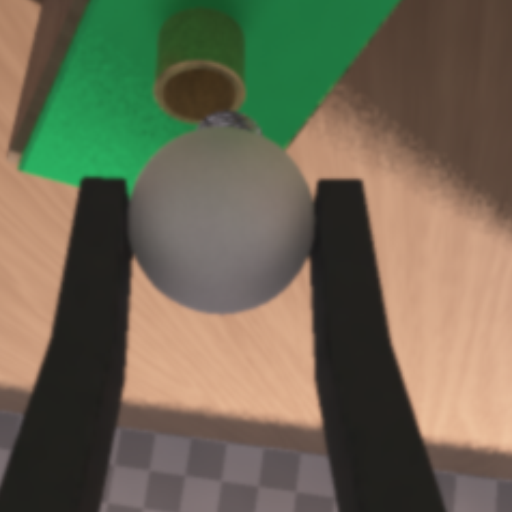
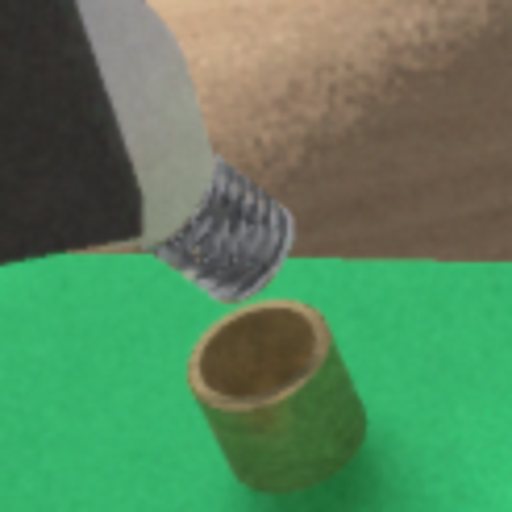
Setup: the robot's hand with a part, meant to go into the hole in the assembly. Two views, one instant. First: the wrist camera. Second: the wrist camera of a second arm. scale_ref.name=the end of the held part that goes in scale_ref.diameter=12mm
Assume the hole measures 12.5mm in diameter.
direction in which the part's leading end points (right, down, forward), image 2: [0.69, 0.52, 0.50]
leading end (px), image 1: (228, 141)
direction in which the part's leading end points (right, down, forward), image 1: [0.05, -0.50, 0.87]

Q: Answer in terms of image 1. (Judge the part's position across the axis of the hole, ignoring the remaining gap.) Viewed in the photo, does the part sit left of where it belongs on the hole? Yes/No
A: No
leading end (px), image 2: (254, 256)
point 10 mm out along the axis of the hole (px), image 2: (224, 281)
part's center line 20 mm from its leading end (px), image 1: (223, 196)
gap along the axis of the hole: 7.9 mm
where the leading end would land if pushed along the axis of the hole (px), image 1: (228, 106)

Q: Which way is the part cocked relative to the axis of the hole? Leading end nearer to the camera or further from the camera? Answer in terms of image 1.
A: further

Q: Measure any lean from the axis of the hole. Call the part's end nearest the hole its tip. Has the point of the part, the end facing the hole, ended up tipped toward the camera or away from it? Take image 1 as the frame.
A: Away from it
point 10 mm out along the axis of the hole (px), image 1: (197, 140)
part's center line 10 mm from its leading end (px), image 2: (184, 204)

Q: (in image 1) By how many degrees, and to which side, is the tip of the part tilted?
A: 2° to the right

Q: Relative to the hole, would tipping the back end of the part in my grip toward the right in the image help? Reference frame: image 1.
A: Yes
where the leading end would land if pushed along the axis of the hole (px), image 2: (279, 311)

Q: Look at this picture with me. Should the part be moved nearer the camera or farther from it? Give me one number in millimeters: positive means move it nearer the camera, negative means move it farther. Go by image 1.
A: +2.6 mm

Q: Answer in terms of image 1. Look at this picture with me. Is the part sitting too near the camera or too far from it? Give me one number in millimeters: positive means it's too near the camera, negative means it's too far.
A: -2.6 mm
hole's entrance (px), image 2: (256, 351)
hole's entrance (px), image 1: (199, 95)

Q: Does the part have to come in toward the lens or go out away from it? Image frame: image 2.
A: in

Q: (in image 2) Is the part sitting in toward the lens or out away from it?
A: out
